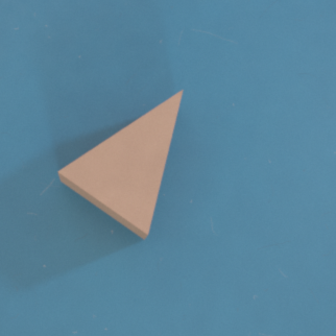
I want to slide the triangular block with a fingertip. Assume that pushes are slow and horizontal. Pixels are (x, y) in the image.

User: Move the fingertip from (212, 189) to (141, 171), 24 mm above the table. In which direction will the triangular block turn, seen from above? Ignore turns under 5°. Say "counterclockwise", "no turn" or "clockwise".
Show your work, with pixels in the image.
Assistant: In the image, it goes mostly left.
The center of mass is at (128, 170).
The push's line passes through the center of mass.
Pushing left, through the center of mass, slides it with almost no turn.
Answer: no turn
